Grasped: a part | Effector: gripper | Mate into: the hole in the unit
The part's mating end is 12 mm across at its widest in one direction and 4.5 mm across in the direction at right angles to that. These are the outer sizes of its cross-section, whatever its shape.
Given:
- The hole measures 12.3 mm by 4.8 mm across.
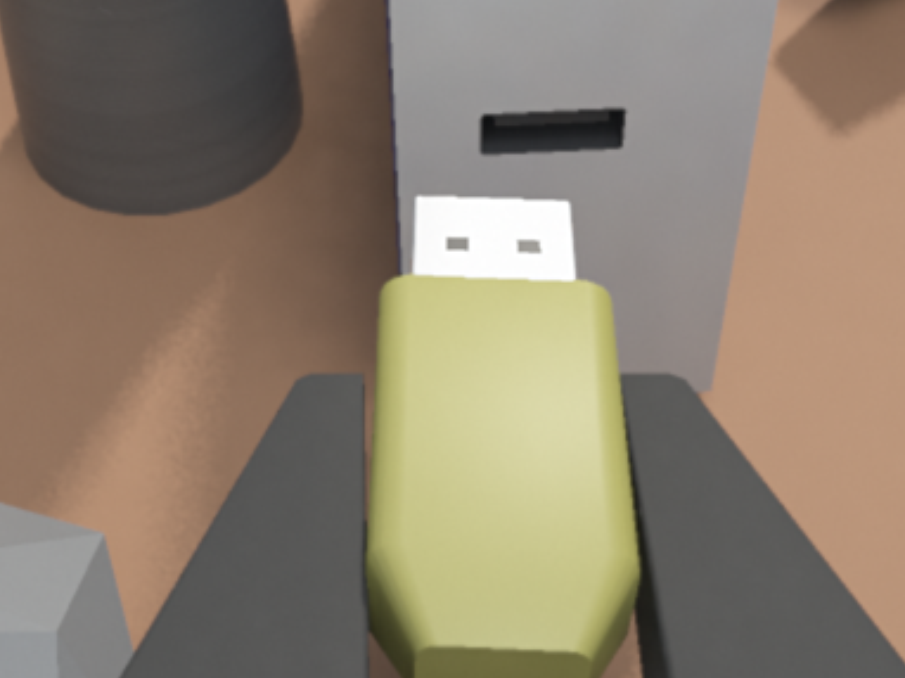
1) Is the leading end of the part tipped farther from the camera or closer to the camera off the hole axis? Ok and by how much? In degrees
7° farther
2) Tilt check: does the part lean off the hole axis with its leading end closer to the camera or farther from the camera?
farther
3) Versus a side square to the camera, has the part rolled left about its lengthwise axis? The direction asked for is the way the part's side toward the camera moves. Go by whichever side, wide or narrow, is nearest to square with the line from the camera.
no
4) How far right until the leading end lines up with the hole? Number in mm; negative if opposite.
+5.7
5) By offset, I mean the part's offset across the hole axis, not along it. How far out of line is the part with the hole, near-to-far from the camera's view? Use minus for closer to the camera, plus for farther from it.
-4.8 mm
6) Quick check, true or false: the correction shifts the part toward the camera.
False
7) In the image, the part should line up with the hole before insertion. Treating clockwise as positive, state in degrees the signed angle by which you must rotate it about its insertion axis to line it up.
-4°
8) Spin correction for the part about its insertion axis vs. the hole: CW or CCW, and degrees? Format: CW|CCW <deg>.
CCW 4
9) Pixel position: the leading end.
(490, 220)
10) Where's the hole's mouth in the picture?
(552, 131)
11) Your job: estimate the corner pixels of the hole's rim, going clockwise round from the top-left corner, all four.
(480, 114), (626, 107), (622, 149), (480, 155)
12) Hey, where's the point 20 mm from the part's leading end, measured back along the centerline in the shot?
(494, 402)
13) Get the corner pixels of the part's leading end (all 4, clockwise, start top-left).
(414, 195), (570, 200), (564, 245), (412, 240)
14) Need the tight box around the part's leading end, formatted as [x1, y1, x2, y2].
[412, 195, 570, 245]
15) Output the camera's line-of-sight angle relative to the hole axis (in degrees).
43
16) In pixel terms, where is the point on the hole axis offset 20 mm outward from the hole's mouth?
(574, 306)
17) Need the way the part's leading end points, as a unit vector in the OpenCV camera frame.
[0.05, -0.68, 0.74]
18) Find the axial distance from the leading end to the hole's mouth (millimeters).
14.4
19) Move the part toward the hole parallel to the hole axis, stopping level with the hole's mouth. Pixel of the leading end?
(479, 97)
